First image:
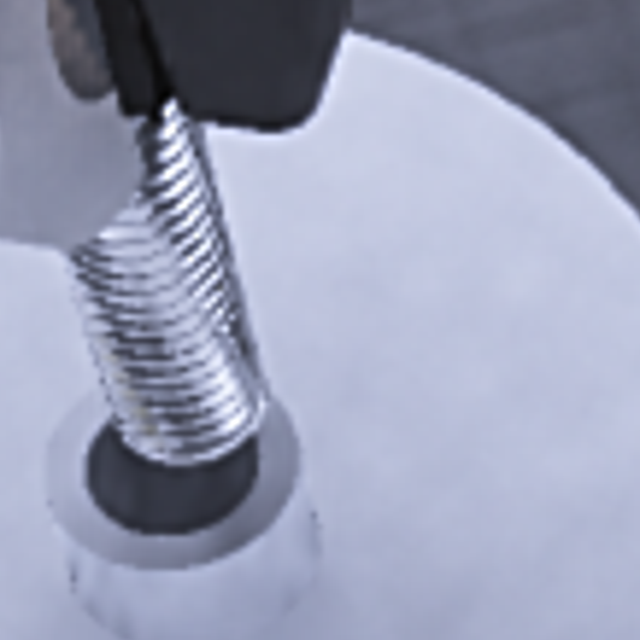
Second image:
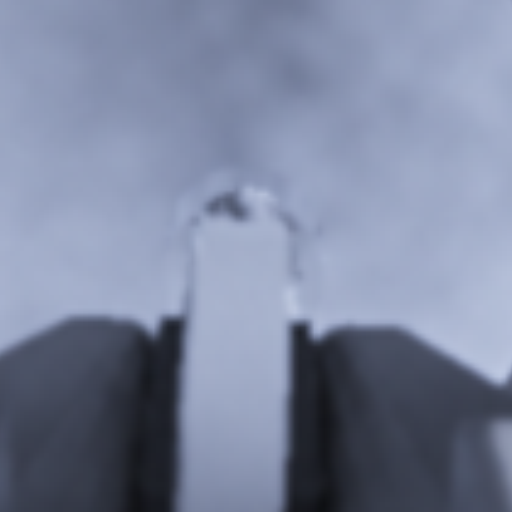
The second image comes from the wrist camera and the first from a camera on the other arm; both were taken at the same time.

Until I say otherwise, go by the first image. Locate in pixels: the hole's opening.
(172, 464)
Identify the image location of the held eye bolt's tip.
(189, 404)
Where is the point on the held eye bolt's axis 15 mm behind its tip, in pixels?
(137, 216)
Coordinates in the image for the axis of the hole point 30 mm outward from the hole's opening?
(66, 70)
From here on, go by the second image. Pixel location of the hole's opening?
(243, 277)
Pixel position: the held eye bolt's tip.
(243, 235)
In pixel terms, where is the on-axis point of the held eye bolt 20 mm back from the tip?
(237, 351)
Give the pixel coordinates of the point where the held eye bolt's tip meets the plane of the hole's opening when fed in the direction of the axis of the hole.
(243, 234)
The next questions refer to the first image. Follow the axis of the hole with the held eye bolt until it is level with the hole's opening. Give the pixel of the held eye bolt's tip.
(189, 406)
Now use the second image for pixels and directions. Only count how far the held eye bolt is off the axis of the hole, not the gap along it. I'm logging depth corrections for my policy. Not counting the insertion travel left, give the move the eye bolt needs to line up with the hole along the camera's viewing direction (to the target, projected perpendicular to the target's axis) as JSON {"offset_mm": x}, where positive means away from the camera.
{"offset_mm": 4}
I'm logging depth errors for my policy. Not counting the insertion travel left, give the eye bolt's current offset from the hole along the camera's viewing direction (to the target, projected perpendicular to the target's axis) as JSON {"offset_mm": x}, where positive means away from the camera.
{"offset_mm": -4}
